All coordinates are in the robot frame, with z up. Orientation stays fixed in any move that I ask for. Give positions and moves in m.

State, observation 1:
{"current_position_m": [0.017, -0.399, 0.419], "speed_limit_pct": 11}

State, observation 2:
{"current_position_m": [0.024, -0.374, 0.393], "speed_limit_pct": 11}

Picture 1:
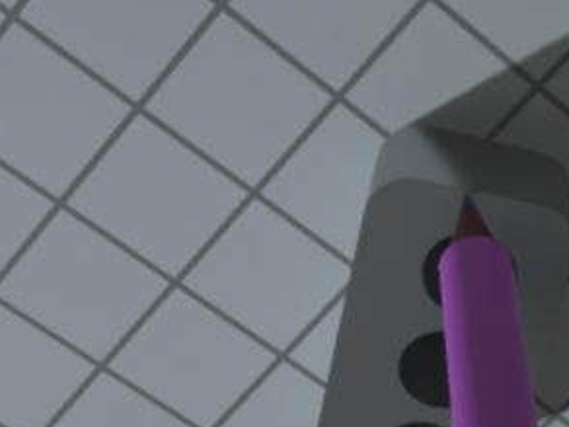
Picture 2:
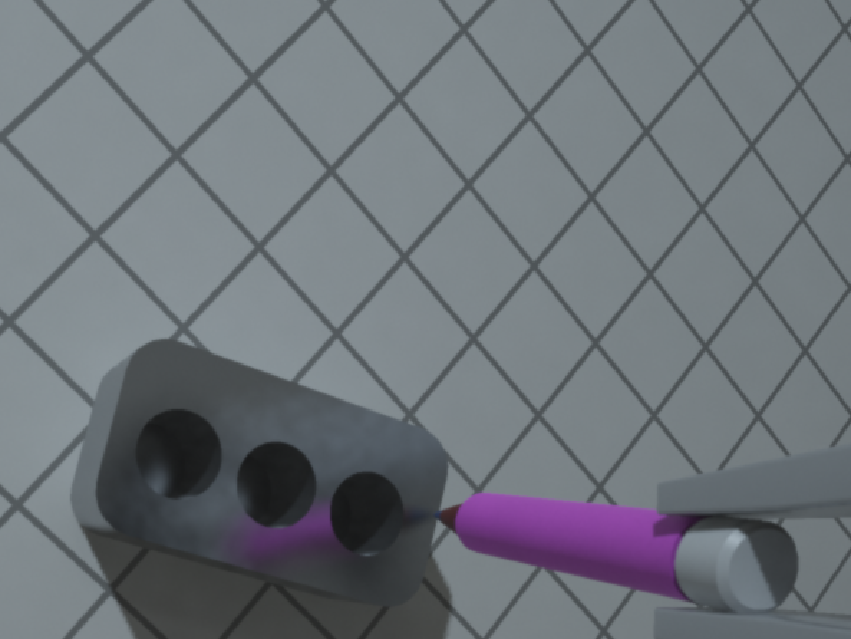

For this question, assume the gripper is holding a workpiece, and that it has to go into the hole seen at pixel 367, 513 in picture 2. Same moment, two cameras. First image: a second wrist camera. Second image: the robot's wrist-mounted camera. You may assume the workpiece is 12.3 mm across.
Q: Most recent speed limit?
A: 11%
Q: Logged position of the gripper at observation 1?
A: [0.017, -0.399, 0.419]
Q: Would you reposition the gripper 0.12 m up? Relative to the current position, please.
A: [0.000, 0.000, 0.120]
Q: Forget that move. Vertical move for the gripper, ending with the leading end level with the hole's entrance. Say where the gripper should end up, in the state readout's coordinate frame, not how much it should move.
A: [0.024, -0.374, 0.392]
